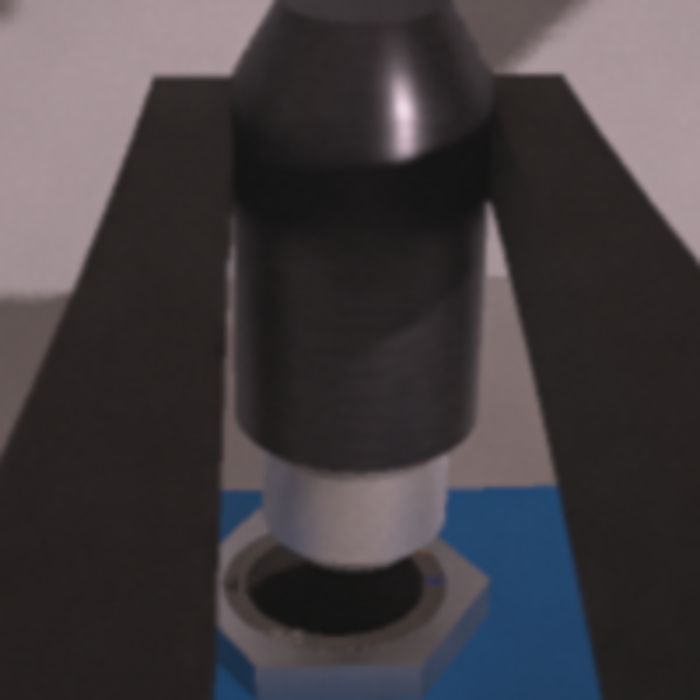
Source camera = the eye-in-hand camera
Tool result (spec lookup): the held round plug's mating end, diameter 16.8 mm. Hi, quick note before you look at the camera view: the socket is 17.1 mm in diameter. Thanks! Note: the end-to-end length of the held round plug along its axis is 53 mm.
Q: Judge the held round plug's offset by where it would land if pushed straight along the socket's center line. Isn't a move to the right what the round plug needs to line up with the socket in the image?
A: No
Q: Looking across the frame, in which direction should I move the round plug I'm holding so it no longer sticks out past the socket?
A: To the left.
